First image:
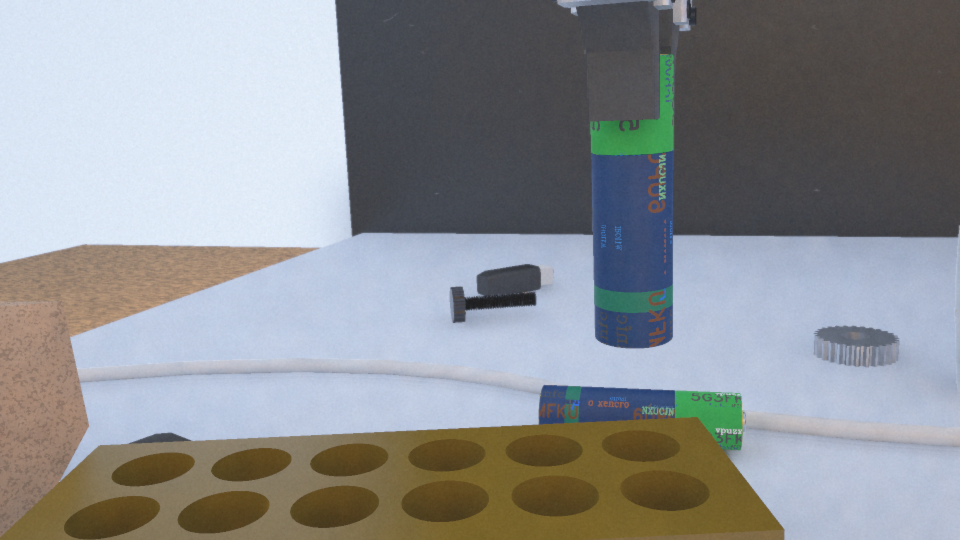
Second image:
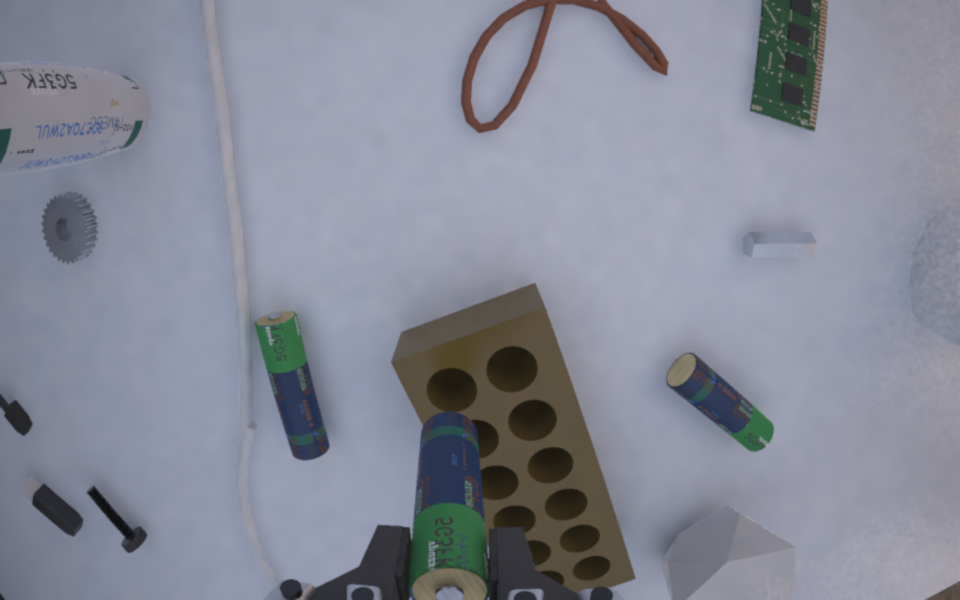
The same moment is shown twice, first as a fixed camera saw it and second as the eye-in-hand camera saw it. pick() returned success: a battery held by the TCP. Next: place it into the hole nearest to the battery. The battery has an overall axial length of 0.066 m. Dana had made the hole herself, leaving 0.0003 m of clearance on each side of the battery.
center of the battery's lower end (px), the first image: (633, 337)
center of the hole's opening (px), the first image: (640, 445)
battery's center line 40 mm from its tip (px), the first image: (632, 169)
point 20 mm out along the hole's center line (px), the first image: (640, 367)
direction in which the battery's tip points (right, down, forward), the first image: [0.05, 0.97, 0.23]
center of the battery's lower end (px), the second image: (449, 434)
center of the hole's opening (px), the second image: (451, 390)
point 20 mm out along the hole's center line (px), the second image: (449, 419)
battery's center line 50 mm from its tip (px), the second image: (449, 545)
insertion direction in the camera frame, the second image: [-0.01, -0.32, 0.95]
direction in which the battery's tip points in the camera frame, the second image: [-0.05, -0.32, 0.95]
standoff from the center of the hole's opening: 27.3 mm
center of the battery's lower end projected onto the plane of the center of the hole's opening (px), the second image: (452, 394)
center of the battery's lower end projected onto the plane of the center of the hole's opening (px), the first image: (634, 444)

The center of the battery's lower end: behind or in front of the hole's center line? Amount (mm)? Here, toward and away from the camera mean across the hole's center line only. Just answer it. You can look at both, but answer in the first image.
behind, 0.2 mm

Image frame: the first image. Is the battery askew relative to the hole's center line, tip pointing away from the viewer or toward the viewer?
away

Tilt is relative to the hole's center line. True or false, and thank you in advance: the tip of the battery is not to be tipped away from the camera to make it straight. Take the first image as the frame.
True

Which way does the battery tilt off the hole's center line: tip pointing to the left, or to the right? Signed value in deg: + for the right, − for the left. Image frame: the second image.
-2
